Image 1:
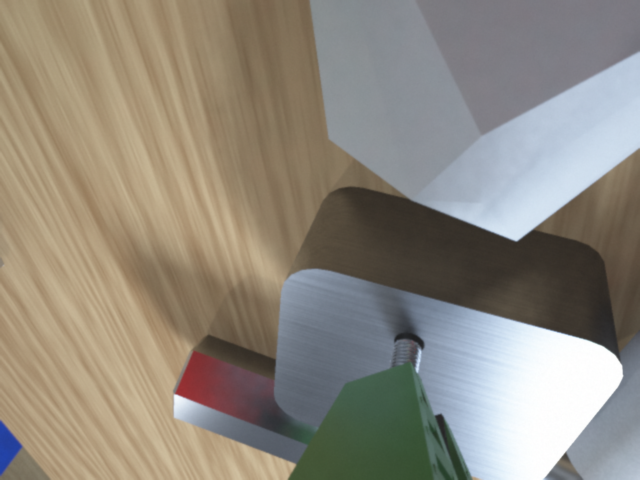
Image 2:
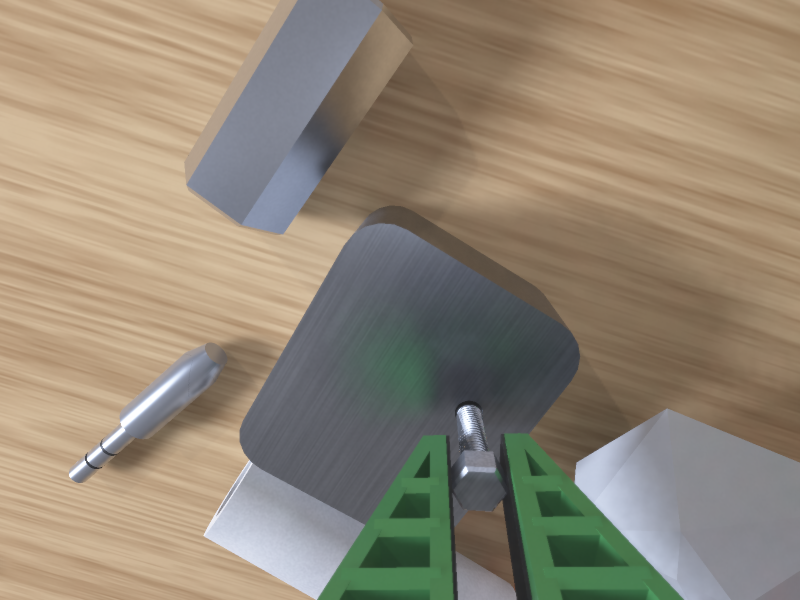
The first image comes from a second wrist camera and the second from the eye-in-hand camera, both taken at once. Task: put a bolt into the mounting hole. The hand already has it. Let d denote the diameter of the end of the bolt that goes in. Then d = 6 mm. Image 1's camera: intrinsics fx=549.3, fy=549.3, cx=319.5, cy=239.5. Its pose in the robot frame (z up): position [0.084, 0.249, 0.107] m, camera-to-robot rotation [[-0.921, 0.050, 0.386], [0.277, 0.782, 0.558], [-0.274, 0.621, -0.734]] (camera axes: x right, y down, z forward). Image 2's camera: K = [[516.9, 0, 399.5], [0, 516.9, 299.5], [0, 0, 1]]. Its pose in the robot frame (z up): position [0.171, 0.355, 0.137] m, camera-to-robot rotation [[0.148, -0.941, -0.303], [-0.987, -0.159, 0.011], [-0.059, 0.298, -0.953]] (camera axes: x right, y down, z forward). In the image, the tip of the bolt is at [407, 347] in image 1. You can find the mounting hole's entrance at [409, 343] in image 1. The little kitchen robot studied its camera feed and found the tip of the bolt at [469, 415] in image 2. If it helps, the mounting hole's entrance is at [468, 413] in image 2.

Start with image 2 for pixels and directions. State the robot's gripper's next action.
It's lined up and straight, so slide it straight in.
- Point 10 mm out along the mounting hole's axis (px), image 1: [401, 381]
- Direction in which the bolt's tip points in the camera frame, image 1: [0.28, -0.62, 0.73]
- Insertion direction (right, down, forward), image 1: [0.27, -0.62, 0.73]
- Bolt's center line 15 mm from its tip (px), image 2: [474, 453]
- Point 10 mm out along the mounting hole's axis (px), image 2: [472, 437]
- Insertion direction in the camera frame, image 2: [0.06, -0.30, 0.95]
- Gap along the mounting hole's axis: 1.3 mm
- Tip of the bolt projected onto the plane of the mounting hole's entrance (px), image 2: [468, 412]
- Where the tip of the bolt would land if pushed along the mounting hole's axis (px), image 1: [408, 343]

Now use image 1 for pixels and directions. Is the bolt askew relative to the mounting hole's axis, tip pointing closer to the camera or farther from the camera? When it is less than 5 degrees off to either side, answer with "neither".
neither
